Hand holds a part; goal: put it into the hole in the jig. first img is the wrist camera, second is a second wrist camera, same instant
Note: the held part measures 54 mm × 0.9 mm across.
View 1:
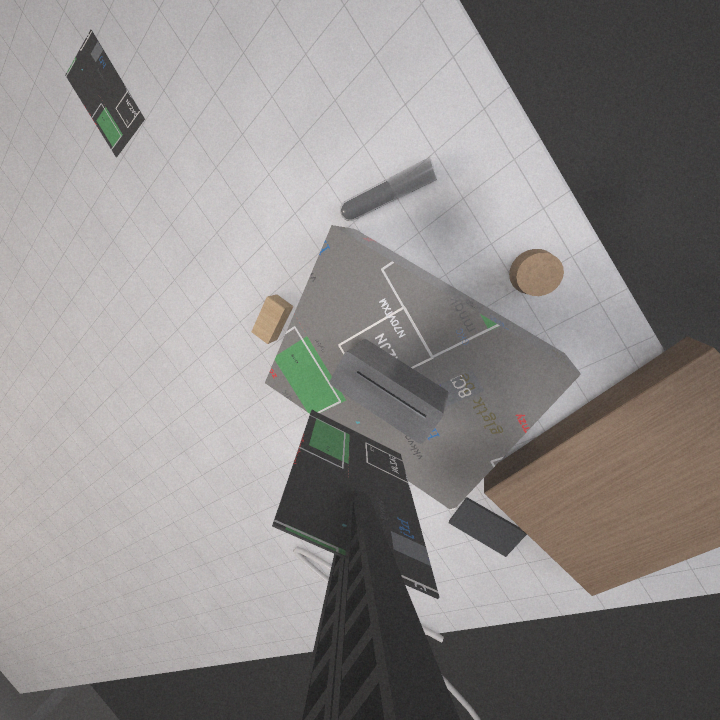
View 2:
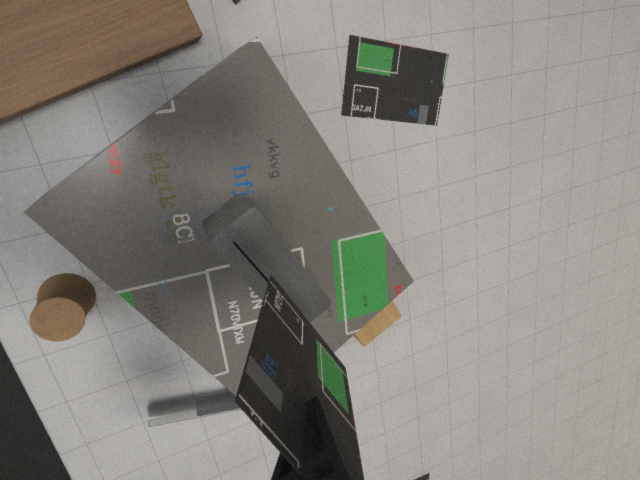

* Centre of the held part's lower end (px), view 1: (356, 432)
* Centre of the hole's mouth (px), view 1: (390, 394)
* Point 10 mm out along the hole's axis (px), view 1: (386, 400)
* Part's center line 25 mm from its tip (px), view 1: (357, 456)
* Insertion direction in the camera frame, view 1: [0.32, -0.30, 0.90]
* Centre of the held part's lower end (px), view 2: (309, 323)
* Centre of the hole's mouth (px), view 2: (265, 278)
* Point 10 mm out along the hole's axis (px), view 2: (270, 285)
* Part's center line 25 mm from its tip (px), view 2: (309, 351)
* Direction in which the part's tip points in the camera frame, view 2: [-0.03, -0.23, 0.97]
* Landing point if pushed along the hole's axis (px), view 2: (275, 279)
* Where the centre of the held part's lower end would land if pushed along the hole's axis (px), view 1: (383, 395)
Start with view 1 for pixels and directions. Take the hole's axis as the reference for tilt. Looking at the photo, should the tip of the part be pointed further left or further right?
It should be pointed further right.
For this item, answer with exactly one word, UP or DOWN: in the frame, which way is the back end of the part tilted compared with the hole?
UP
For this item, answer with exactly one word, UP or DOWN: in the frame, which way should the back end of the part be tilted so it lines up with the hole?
DOWN
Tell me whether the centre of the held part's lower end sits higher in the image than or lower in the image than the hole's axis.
Lower
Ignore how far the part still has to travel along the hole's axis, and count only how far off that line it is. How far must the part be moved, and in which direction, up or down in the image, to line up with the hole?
1.4 mm up
